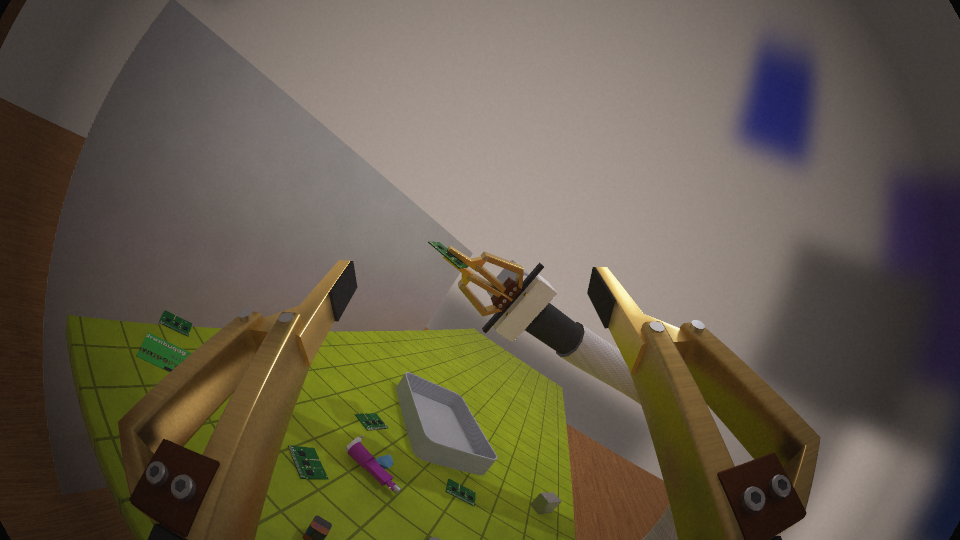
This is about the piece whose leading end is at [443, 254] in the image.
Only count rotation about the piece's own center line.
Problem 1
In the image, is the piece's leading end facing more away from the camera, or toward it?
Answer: toward
